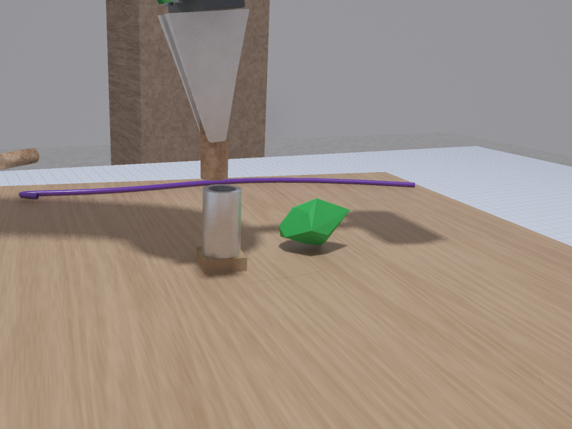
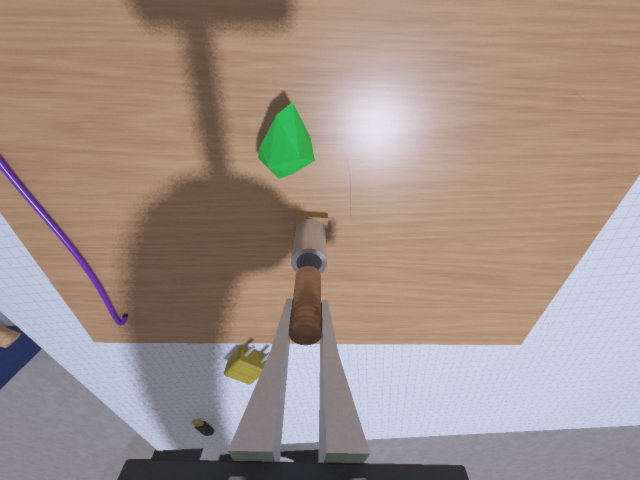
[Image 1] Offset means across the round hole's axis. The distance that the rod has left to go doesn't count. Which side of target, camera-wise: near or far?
Near.

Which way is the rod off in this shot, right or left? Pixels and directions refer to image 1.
It's off to the left.

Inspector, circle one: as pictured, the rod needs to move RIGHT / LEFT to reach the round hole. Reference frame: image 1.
Right

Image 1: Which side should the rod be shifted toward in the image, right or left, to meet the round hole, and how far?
Right, 4.5 mm
